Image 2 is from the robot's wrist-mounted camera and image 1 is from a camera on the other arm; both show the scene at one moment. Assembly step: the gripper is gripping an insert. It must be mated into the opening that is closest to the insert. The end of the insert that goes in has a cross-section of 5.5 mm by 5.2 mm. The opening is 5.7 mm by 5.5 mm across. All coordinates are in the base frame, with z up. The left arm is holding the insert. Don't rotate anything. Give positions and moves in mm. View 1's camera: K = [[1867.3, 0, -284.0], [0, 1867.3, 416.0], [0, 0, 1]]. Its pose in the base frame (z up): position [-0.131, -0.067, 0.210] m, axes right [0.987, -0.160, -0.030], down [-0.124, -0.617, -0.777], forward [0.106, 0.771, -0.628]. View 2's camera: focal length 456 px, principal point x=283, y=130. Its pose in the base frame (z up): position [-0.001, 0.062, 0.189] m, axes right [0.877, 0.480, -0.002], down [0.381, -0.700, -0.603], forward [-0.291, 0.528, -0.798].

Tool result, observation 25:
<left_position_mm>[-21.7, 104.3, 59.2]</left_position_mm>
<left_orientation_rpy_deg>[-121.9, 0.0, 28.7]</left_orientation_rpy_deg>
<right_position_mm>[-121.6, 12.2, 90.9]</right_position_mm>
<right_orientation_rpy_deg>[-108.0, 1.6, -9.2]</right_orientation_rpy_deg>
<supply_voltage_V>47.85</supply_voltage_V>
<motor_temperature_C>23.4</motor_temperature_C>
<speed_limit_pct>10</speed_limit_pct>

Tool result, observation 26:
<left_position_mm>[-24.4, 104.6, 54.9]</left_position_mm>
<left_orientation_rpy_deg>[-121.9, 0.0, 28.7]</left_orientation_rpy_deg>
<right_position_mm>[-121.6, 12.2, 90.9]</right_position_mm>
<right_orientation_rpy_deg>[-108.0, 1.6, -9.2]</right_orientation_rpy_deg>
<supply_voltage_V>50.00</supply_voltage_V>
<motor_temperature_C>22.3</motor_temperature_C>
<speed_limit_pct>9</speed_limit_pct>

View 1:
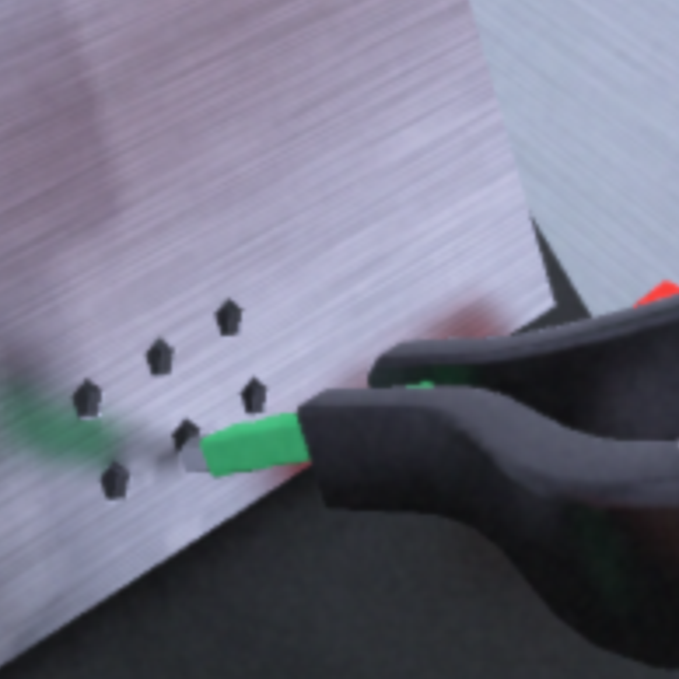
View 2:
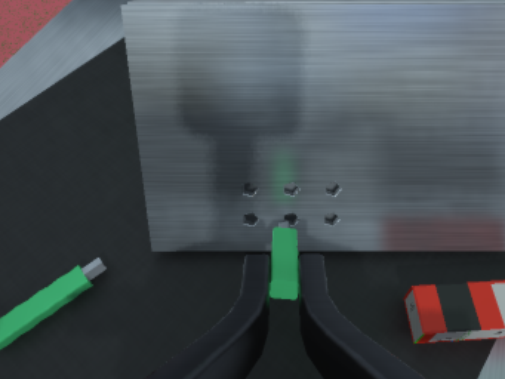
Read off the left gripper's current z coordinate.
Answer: 54.9 mm

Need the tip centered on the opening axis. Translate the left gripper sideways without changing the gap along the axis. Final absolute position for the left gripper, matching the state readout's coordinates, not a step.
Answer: [-22.8, 106.6, 56.4]
